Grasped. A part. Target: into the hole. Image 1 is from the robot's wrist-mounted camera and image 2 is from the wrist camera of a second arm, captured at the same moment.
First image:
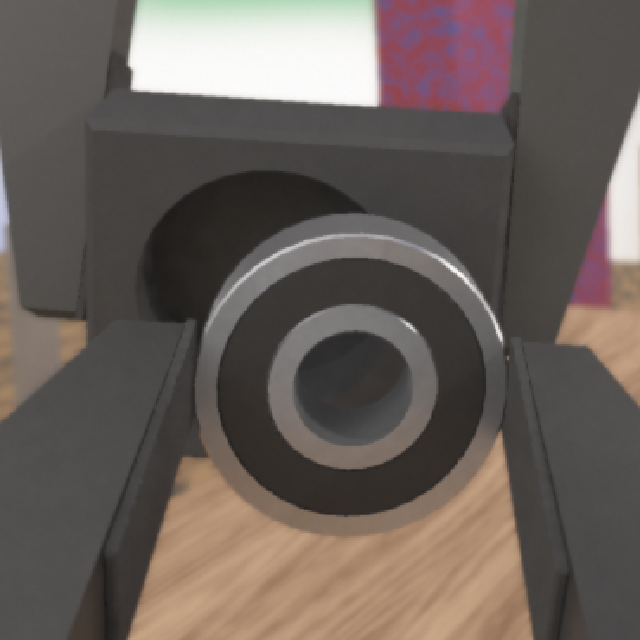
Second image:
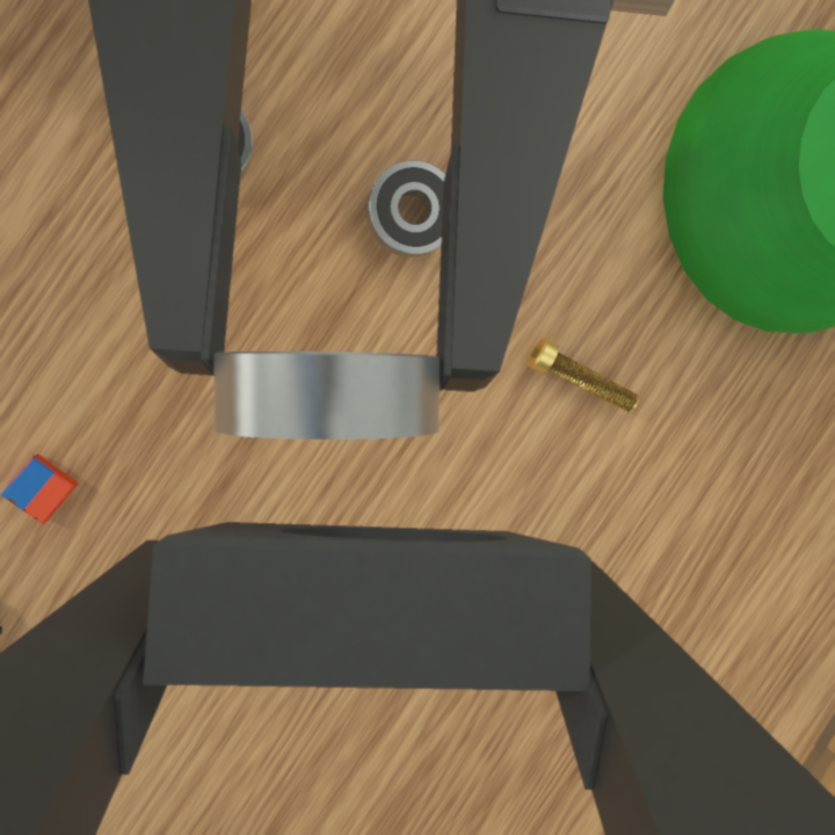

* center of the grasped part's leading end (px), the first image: (350, 355)
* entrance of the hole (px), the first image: (269, 295)
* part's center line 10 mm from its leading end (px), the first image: (353, 387)
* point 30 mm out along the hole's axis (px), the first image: (240, 426)
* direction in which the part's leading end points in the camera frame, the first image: [-0.12, -0.13, 0.98]
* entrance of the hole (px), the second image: (394, 533)
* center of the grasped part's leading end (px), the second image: (328, 429)
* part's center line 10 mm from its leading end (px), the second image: (328, 359)
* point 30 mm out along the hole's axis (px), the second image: (402, 324)
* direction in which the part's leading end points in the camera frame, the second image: [-0.01, 1.00, 0.06]
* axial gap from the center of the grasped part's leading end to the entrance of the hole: 14.3 mm
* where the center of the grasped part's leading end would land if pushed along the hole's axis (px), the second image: (323, 531)
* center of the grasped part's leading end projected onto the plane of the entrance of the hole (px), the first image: (352, 301)

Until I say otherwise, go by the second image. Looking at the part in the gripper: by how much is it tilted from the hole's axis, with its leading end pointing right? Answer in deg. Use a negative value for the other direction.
2

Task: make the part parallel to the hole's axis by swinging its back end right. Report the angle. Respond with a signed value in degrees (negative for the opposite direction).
2

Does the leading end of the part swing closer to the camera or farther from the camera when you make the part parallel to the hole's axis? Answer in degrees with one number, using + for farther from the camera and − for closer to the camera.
-9

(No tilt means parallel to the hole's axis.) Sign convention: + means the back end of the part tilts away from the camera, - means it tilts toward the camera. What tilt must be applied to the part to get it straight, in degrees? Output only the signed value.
+9
